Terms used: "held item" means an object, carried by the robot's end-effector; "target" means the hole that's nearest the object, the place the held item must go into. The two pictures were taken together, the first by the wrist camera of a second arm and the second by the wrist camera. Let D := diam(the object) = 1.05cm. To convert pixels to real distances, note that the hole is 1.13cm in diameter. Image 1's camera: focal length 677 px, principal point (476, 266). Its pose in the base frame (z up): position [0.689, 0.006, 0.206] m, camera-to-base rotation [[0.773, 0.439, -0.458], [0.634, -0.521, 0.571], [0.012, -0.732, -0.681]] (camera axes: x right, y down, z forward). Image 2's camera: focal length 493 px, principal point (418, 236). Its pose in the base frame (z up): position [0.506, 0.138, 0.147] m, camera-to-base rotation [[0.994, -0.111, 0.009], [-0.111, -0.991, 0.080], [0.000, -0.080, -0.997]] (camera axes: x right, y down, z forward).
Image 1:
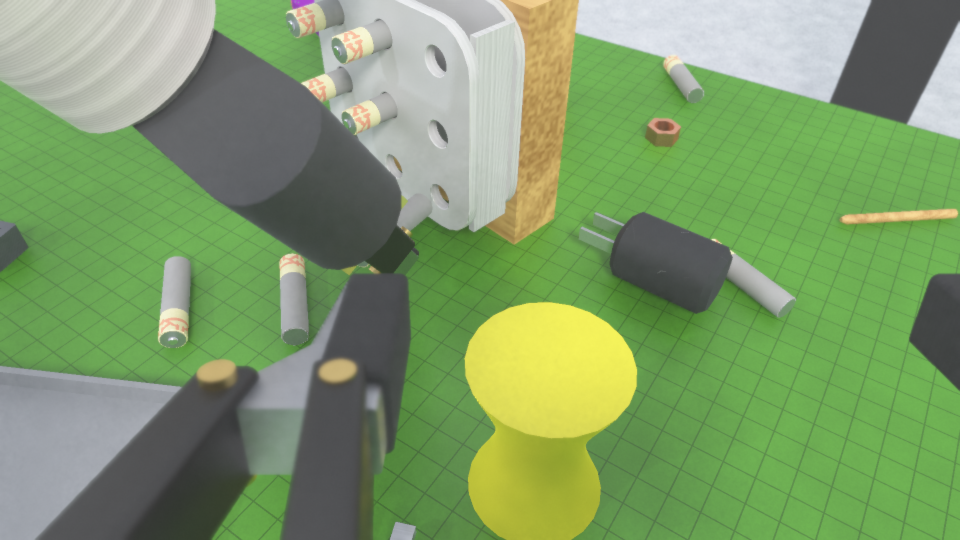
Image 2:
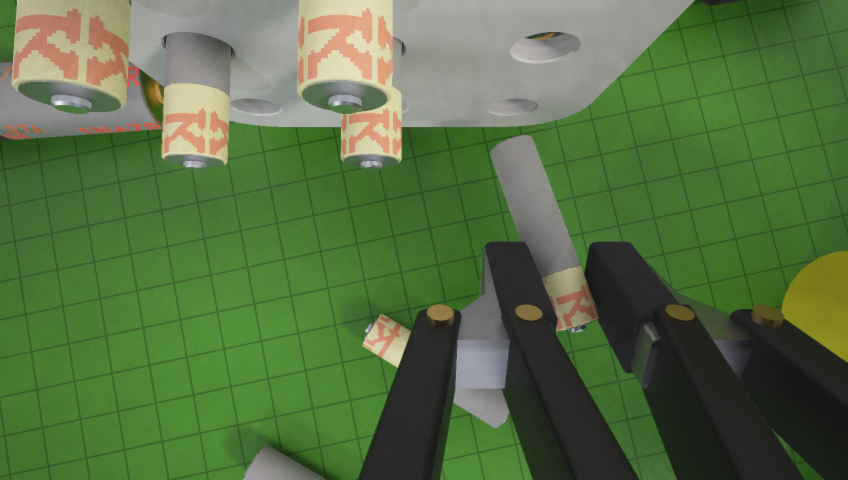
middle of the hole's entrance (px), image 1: (439, 196)
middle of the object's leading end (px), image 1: (422, 204)
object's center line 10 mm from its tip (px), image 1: (409, 215)
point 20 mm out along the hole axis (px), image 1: (403, 217)
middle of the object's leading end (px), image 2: (510, 144)
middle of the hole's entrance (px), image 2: (512, 107)
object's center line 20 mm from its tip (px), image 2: (539, 223)
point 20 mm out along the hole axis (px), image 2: (513, 190)
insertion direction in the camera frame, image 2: [0.00, -1.00, 0.08]
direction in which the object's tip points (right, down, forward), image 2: [-0.29, -0.94, 0.20]
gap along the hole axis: 9.2 mm
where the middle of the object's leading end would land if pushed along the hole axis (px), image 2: (509, 107)
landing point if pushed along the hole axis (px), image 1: (438, 195)
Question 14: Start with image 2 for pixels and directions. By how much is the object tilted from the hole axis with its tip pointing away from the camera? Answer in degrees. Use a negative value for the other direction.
+4
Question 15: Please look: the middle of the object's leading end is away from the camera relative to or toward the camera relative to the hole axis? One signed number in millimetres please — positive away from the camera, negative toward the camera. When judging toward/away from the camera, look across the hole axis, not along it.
-0.6
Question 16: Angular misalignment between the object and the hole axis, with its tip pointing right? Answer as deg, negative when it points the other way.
-18
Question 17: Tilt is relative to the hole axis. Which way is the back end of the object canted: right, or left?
It's canted right.
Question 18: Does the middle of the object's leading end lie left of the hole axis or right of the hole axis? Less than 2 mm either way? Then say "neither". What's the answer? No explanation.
neither
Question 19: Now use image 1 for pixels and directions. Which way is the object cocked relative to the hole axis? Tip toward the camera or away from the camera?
away
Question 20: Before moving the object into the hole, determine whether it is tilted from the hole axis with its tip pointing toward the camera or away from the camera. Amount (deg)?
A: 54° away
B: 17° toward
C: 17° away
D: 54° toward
C
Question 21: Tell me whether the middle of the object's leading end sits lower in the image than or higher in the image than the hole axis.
higher
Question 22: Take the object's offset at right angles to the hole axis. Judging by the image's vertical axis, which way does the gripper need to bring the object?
Down
